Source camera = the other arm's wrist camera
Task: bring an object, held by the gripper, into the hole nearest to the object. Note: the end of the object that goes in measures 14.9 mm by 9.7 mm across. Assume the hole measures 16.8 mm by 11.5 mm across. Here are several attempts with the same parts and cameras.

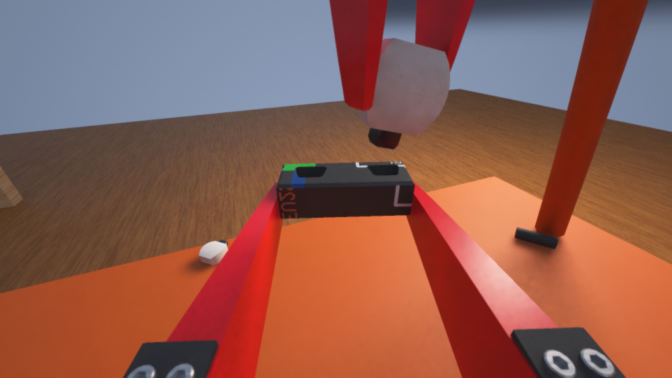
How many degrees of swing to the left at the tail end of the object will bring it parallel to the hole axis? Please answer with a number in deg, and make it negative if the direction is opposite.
+12
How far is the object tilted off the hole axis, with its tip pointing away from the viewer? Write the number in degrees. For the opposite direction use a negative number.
-9
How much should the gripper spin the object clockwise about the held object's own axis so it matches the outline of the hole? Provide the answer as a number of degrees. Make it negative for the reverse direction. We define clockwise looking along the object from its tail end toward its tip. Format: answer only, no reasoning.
+8
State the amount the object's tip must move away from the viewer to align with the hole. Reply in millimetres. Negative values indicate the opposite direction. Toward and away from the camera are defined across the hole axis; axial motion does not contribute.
+7.2

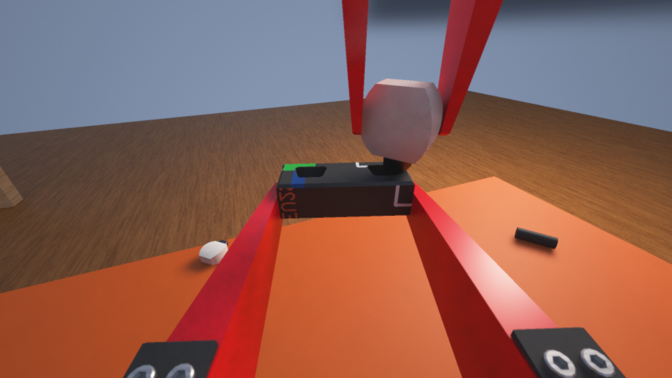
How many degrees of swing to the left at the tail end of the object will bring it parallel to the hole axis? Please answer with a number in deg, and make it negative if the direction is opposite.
-1
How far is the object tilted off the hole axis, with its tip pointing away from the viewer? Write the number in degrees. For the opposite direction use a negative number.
+1
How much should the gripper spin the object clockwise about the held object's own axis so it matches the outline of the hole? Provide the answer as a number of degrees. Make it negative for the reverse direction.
-34
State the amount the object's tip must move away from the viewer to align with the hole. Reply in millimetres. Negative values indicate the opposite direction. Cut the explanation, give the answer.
-1.3

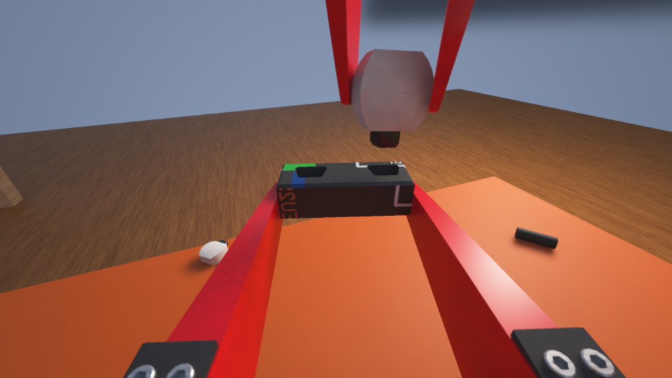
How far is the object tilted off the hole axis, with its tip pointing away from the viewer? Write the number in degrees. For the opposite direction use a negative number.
-12
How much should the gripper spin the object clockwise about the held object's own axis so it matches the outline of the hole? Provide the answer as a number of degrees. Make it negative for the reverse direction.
+8
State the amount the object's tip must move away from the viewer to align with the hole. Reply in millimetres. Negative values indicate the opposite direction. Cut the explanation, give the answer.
-1.6

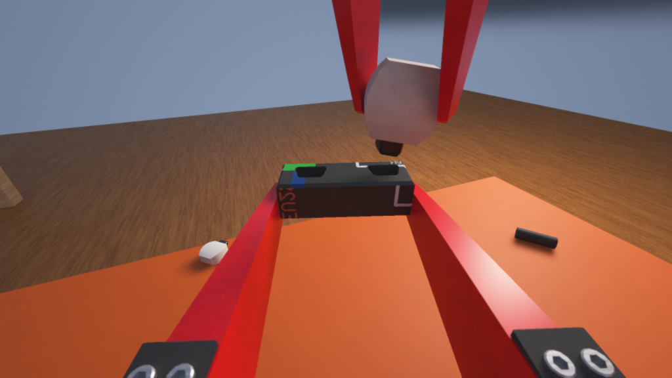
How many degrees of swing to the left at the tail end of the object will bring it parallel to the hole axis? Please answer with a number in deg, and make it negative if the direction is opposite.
+9
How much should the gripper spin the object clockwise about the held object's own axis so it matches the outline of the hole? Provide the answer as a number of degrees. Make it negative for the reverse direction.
-6
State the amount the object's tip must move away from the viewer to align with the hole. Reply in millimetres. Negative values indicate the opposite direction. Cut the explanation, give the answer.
-2.9

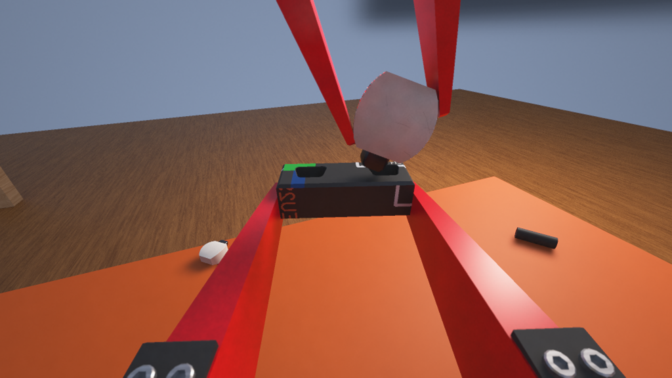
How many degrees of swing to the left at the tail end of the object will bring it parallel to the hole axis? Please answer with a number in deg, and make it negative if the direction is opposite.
+18
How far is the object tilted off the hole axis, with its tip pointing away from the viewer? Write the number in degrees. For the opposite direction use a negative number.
-9
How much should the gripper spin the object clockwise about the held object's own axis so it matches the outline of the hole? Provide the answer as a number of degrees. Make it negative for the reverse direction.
-10
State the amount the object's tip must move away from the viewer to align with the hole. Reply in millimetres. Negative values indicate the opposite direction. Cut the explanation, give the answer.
+6.4

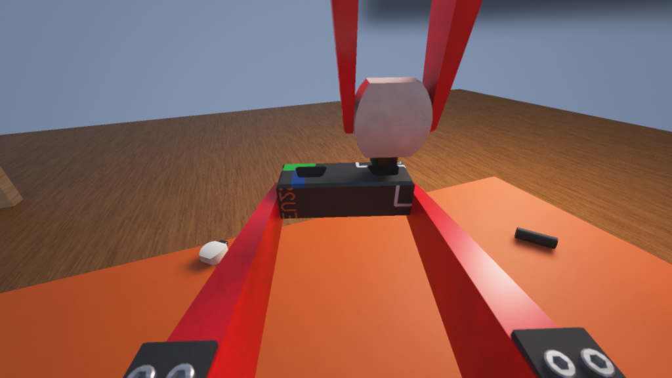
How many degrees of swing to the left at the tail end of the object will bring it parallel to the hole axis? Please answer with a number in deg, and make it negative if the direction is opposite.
0
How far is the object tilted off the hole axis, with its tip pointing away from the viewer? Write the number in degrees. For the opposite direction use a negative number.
0
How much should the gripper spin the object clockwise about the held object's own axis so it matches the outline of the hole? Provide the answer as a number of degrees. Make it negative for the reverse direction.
0
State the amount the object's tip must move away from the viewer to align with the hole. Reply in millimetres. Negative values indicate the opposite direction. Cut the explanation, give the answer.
0.0
